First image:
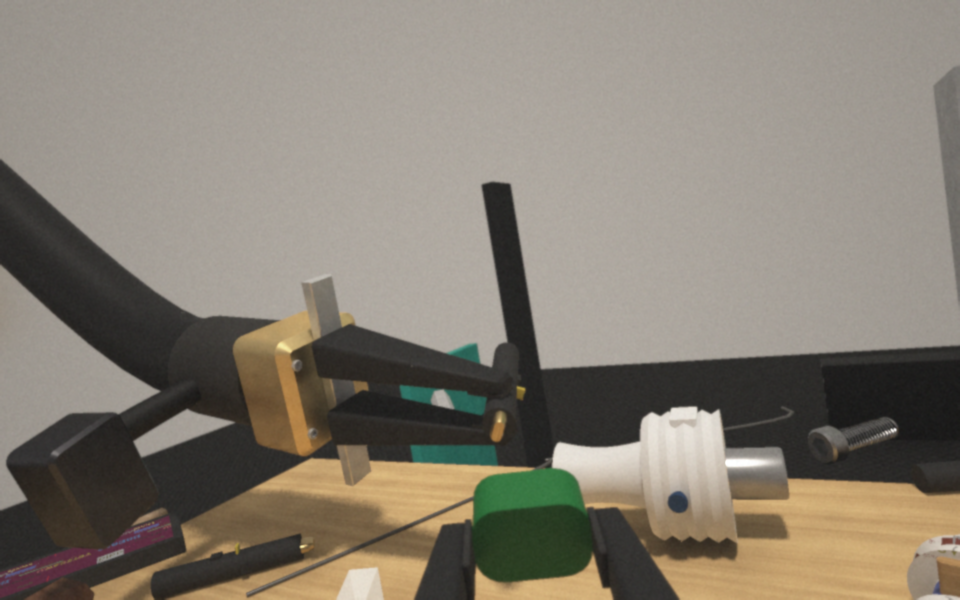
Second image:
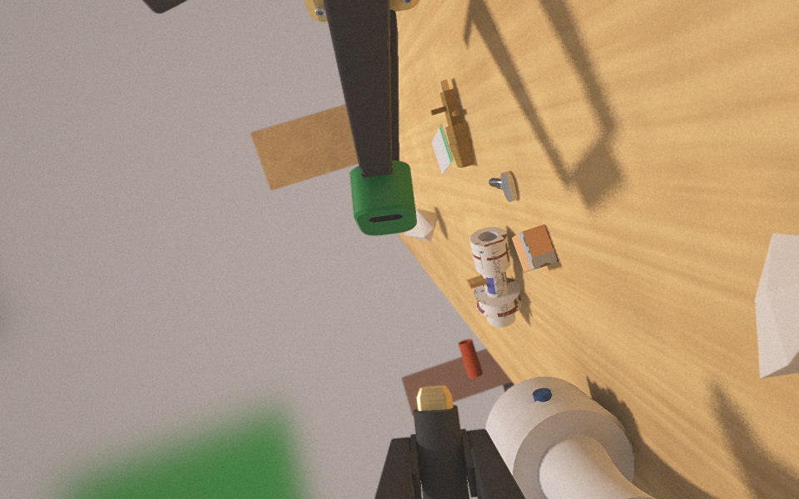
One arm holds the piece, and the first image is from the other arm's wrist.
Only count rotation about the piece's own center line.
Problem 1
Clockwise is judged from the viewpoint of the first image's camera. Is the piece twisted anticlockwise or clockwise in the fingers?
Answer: Clockwise
